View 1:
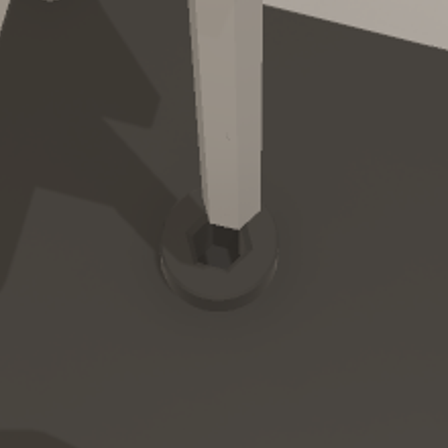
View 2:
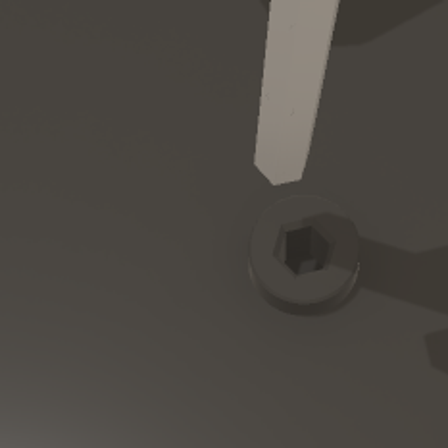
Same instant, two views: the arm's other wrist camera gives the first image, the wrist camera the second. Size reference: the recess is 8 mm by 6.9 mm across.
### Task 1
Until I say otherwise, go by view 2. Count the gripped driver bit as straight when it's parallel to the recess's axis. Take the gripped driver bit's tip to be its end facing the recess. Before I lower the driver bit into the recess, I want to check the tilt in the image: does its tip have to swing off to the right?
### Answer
Yes
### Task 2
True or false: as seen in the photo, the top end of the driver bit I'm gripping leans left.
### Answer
False
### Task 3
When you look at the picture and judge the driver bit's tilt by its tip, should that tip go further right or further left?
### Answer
The tip should go further right.
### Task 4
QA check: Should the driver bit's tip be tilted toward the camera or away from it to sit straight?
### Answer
The tip should be tilted 5° toward the camera.
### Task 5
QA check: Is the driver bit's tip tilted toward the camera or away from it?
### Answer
The tip is tilted 5° away from the camera.
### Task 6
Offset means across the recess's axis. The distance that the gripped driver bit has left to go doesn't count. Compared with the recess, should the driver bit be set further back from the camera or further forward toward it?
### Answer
Further forward
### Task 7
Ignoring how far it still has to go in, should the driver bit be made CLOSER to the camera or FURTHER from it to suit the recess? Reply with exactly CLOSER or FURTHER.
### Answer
CLOSER
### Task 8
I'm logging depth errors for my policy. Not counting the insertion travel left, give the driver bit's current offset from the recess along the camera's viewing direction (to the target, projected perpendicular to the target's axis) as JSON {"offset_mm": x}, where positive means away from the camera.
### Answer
{"offset_mm": 2.7}
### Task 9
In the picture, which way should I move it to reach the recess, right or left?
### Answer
right
